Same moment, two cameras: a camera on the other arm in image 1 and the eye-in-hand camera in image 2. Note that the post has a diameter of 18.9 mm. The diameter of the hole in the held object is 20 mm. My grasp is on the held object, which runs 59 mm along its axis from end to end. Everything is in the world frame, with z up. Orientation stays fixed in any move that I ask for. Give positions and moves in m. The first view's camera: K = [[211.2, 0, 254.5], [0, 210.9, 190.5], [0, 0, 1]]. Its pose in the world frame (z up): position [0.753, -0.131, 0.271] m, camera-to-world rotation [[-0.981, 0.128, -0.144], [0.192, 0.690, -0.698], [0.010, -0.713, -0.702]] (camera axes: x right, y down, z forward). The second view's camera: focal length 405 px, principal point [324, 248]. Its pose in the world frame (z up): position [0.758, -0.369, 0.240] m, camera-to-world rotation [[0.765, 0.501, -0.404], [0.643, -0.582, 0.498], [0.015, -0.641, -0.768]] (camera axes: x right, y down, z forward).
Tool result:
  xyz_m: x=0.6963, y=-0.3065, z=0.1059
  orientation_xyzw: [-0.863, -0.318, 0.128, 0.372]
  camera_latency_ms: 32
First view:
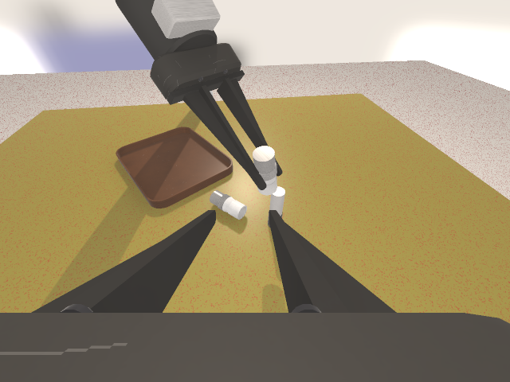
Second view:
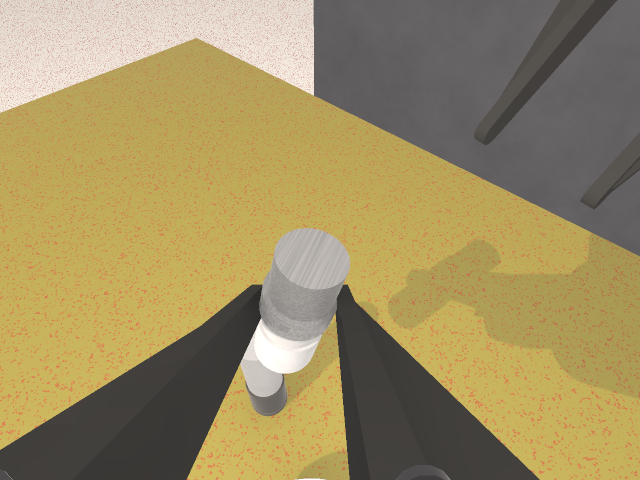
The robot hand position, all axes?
x=0.6963, y=-0.3065, z=0.1059
